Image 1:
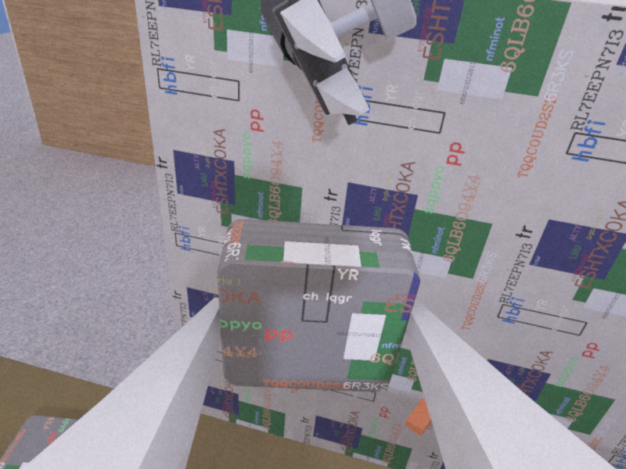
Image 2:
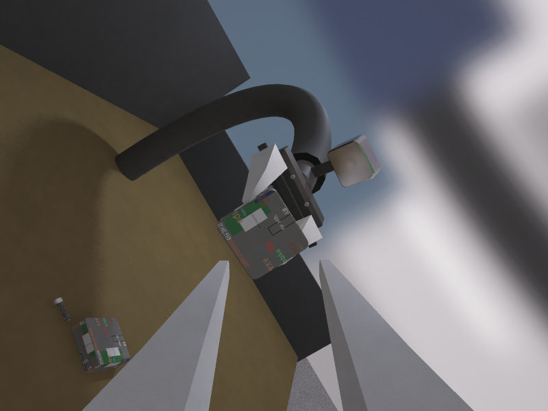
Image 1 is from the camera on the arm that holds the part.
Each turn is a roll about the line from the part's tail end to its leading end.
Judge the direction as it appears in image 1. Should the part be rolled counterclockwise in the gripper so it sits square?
yes
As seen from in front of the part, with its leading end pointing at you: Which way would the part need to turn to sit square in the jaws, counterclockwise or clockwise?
clockwise
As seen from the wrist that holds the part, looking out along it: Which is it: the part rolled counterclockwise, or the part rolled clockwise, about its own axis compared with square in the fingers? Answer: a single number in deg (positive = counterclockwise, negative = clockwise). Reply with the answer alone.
-5
